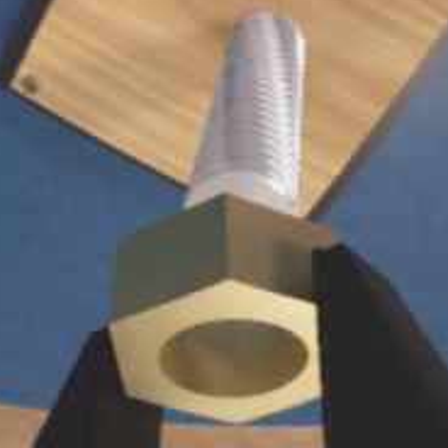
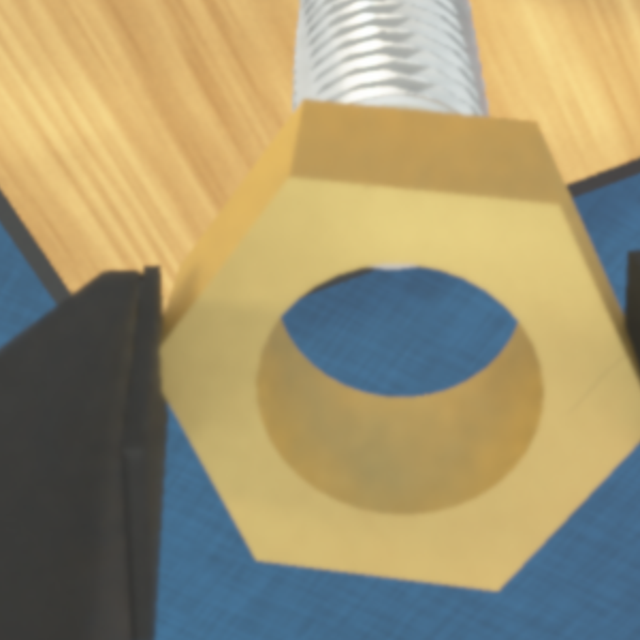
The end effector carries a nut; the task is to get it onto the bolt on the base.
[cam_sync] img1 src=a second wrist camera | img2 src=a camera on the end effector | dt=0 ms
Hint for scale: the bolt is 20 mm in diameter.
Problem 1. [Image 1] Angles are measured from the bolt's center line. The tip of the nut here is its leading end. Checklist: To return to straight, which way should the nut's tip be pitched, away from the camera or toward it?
The tip should be pitched 6° away from the camera.
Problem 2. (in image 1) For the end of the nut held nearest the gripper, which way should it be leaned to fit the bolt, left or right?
left
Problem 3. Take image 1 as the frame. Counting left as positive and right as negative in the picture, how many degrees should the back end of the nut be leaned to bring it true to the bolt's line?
8°
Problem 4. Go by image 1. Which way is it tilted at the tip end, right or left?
left
